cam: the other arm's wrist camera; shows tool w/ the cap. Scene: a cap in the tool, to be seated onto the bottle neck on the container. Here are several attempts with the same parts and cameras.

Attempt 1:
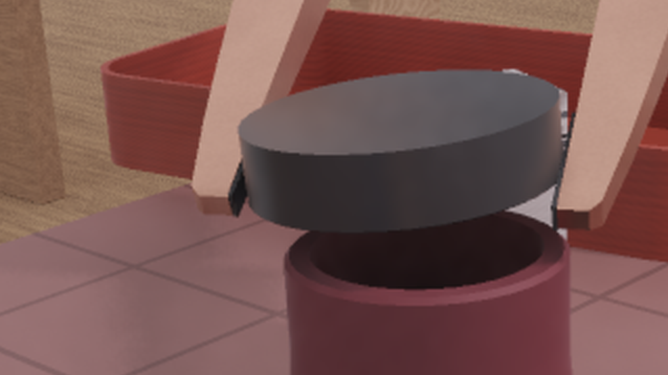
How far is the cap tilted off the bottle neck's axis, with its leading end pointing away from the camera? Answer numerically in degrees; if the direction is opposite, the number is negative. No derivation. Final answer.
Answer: -1.1

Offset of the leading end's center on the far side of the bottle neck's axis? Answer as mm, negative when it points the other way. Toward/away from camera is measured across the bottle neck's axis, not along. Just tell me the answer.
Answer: 7

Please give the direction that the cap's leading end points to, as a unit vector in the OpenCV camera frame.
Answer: [0.11, 0.90, 0.41]

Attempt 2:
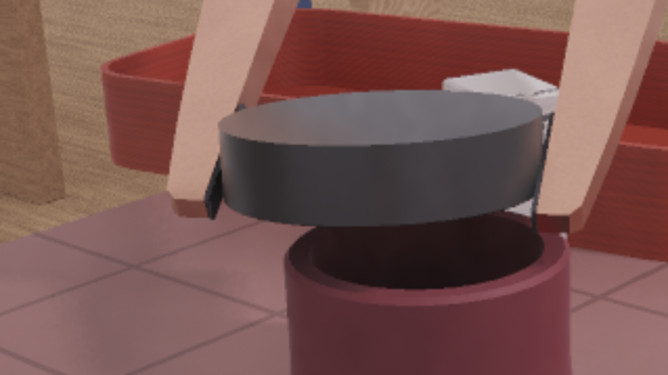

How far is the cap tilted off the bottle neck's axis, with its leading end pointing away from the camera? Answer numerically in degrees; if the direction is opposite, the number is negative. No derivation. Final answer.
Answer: -5.5

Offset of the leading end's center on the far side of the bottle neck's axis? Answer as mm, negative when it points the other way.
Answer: 5

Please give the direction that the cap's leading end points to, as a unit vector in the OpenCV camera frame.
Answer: [0.04, 0.94, 0.35]

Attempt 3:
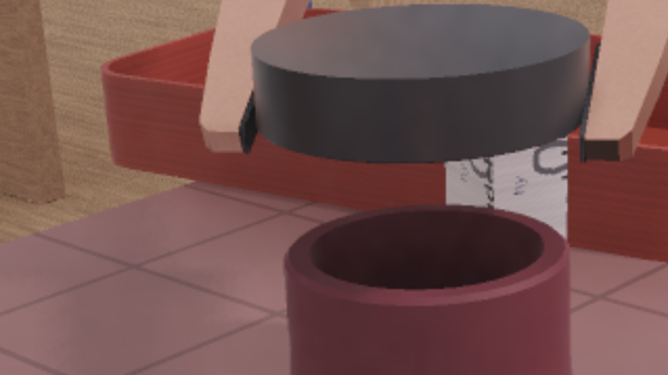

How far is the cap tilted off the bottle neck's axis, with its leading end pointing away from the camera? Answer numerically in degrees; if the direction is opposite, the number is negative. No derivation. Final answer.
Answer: 0.0

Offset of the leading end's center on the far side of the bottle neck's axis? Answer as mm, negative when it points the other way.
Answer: 0

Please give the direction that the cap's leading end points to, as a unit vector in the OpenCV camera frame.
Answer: [0.04, 0.90, 0.43]

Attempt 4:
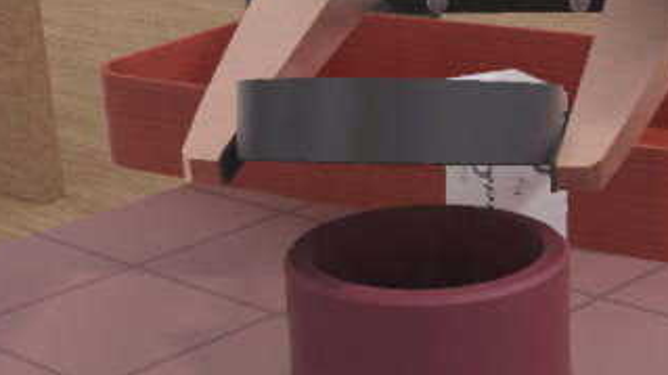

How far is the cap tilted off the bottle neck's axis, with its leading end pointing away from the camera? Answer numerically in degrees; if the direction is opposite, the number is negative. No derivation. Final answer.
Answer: -15.7

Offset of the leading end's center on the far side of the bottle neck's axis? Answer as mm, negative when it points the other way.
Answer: 4

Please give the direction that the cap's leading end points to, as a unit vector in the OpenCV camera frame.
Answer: [-0.01, 0.98, 0.18]

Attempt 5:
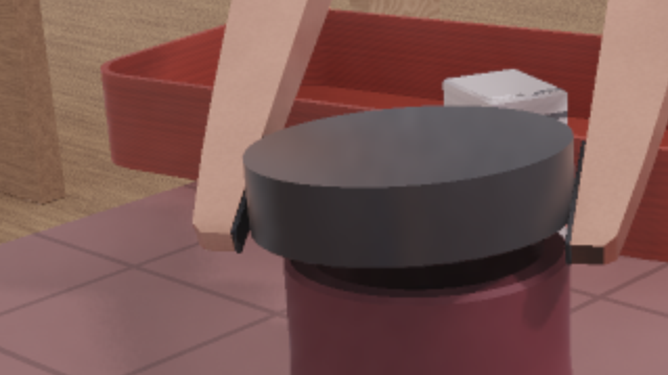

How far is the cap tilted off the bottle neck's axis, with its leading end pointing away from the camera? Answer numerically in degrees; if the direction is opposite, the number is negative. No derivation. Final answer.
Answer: -2.3

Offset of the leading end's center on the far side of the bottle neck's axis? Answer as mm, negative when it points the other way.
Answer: -2

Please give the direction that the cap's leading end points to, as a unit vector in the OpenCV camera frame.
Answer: [0.07, 0.92, 0.40]

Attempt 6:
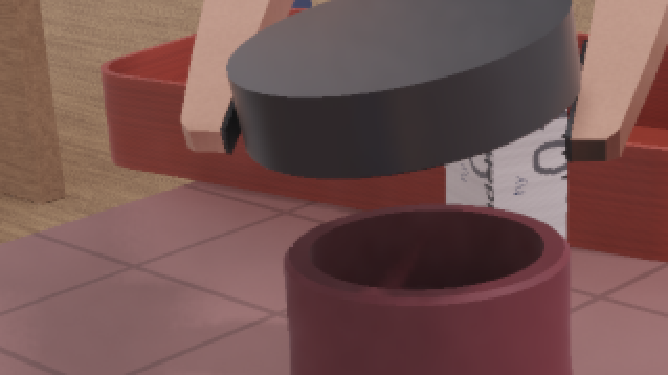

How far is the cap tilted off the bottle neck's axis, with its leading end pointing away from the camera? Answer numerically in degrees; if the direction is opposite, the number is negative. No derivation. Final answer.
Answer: 4.7

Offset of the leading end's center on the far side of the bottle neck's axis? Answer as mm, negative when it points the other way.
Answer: -8

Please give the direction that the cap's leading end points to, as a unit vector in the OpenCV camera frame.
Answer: [0.19, 0.85, 0.50]

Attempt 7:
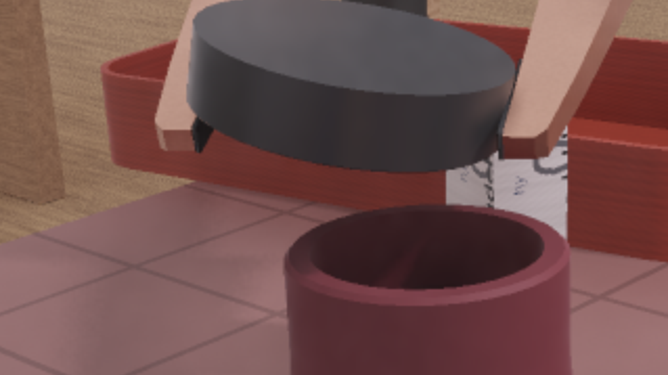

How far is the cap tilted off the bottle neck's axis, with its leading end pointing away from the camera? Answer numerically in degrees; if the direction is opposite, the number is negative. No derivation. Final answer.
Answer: 2.7

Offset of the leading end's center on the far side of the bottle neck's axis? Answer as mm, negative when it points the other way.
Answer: 11

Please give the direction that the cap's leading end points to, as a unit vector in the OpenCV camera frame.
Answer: [-0.15, 0.87, 0.47]

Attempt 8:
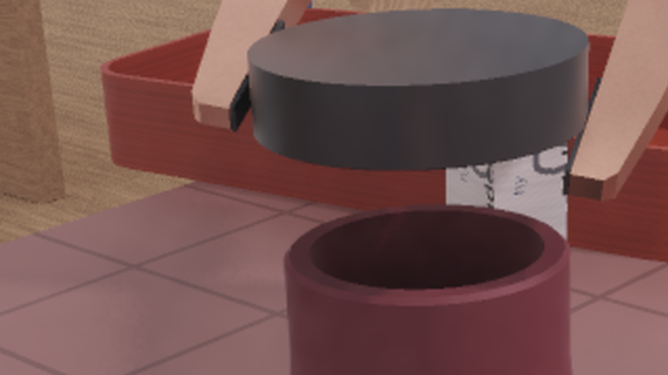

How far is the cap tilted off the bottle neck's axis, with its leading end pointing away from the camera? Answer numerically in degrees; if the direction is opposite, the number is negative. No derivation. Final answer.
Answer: 0.0

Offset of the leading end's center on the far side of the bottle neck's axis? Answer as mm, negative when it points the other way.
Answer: -3

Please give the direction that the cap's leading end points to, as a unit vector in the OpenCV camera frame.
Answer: [0.04, 0.90, 0.43]
